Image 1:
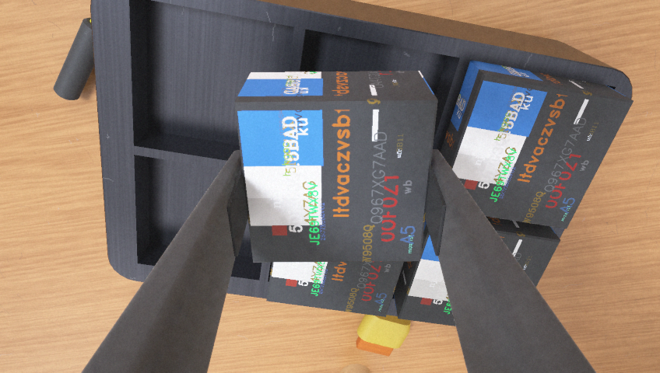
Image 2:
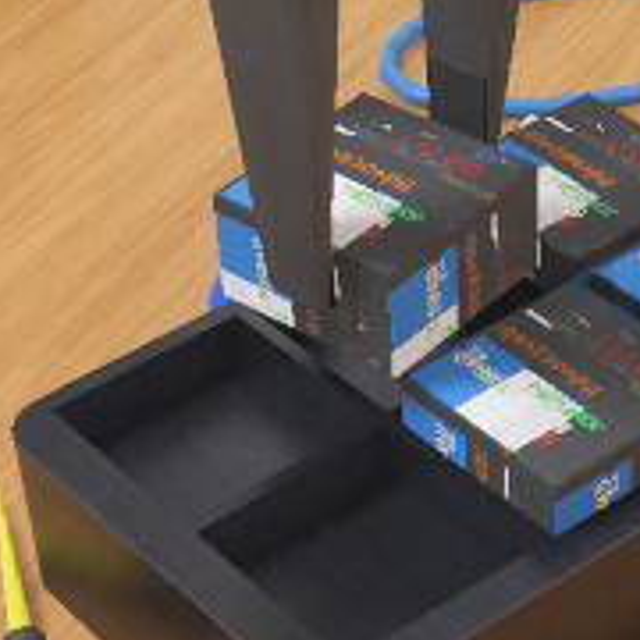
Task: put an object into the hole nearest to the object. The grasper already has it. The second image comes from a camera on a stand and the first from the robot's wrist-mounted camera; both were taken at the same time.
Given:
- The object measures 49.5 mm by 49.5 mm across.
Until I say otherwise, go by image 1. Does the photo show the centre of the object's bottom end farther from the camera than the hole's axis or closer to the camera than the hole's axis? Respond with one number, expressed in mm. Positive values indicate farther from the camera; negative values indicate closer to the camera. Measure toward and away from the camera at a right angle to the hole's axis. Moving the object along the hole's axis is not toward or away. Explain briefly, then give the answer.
Image 1: leading end at (335, 147), hole at (366, 117)
Image 2: leading end at (381, 281), hole at (404, 311)
Let g be the gap along the axis, d the offset away from image 1's camera, and s the offset to the right in image 1
s ≈ -11.4 mm
In image 1 it looks 7.4 mm out along the axis: 0.36 g + 0.93 d + 0.09 s = 7.4
In image 2 it looks 6.9 mm out along the axis: 0.8 g - 0.35 d + 0.49 s = 6.9
Solving: g = 16.7 mm, d = 2.6 mm
Final answer: 2.6

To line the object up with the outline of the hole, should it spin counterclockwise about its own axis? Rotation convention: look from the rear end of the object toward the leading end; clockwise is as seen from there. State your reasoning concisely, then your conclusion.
Across its leading end, its midline runs from (260, 148) to (410, 146)
Matched to the hole, that would run from (260, 135) to (408, 159)
So it's rolled about 11° counterclockwise
Final answer: No

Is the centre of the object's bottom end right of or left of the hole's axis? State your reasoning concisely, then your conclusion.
Leading end at (335, 147), hole at (366, 117)
Gap along the axis ≈ 16.7 mm
Pushed straight in, it lands at (334, 127)
Its miss has a component of 32.6 px left
Scale that way ≈ 2.86 px/mm
Offset = 32.6 / 2.86 = 11.4 mm
Final answer: Left
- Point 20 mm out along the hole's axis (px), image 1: (371, 140)
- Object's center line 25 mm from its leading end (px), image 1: (336, 185)
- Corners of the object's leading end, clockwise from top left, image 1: (253, 73), (416, 72), (405, 210), (266, 211)
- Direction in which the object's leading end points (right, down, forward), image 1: [0.00, -0.49, 0.87]
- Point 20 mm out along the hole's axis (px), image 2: (400, 240)
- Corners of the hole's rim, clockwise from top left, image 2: (248, 308), (419, 220), (561, 315), (387, 411)
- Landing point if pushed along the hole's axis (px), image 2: (385, 341)
